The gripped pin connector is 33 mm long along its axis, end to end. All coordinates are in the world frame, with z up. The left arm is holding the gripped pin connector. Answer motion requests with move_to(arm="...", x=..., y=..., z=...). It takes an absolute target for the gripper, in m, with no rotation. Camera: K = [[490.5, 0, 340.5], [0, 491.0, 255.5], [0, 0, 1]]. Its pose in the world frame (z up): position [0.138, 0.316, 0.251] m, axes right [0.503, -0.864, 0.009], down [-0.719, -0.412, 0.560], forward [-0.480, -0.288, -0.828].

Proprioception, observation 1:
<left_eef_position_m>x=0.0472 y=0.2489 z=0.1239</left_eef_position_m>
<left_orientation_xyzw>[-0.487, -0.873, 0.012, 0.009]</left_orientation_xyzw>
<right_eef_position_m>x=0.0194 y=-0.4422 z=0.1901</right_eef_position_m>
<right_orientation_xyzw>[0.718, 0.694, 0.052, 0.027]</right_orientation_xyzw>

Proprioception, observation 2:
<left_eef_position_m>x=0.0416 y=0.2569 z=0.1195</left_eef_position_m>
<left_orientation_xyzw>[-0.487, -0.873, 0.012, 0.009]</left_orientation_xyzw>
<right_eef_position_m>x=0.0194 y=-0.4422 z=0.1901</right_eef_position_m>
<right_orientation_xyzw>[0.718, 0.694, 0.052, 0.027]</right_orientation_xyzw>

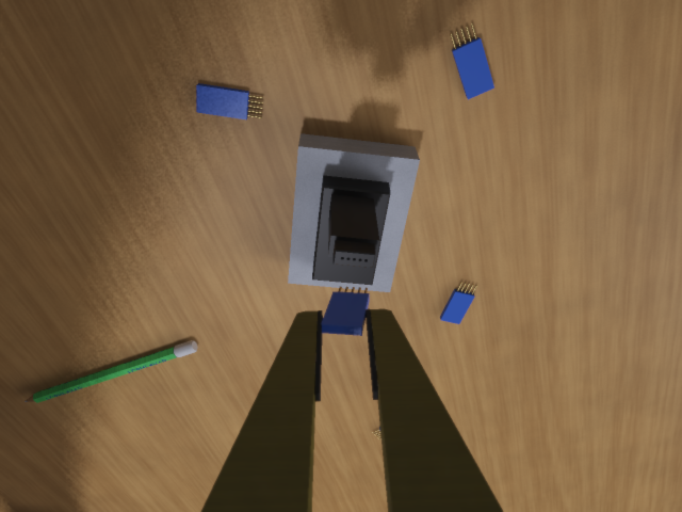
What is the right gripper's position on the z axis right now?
0.1901 m

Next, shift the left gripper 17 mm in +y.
move_to(arm="left", x=0.0416, y=0.2739, z=0.1195)
